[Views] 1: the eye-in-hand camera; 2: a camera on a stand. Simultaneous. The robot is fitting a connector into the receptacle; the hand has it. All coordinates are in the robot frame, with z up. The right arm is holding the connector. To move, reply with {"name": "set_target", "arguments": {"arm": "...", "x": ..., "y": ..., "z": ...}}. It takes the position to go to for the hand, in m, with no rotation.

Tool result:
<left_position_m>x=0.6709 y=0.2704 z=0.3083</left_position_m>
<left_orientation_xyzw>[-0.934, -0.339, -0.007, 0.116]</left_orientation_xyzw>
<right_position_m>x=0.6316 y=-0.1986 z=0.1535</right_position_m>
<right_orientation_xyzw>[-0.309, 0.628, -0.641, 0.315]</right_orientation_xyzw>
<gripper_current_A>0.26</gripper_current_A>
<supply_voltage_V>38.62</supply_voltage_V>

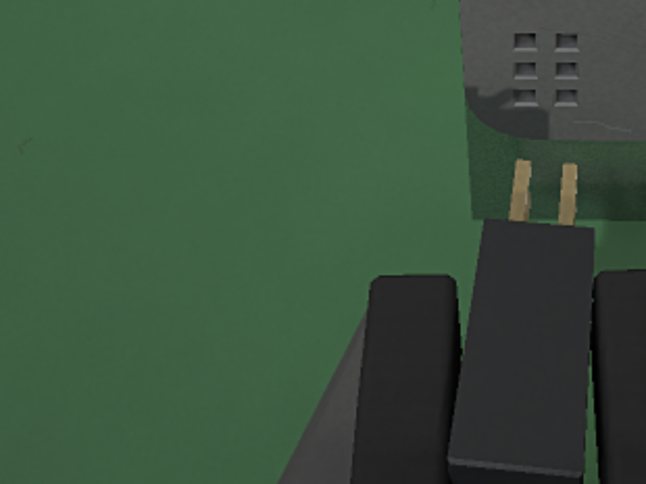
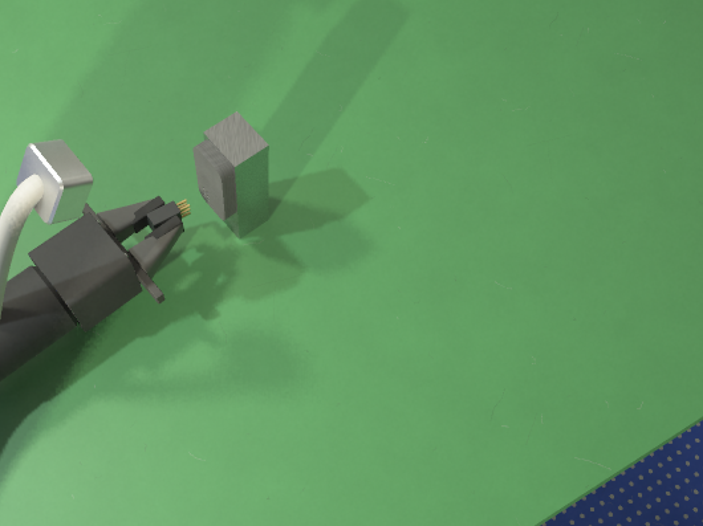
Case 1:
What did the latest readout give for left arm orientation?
[-0.934, -0.339, -0.007, 0.116]
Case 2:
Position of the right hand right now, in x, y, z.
x=0.6316 y=-0.1986 z=0.1535
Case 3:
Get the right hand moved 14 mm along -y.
{"name": "set_target", "arguments": {"arm": "right", "x": 0.6316, "y": -0.2126, "z": 0.1535}}
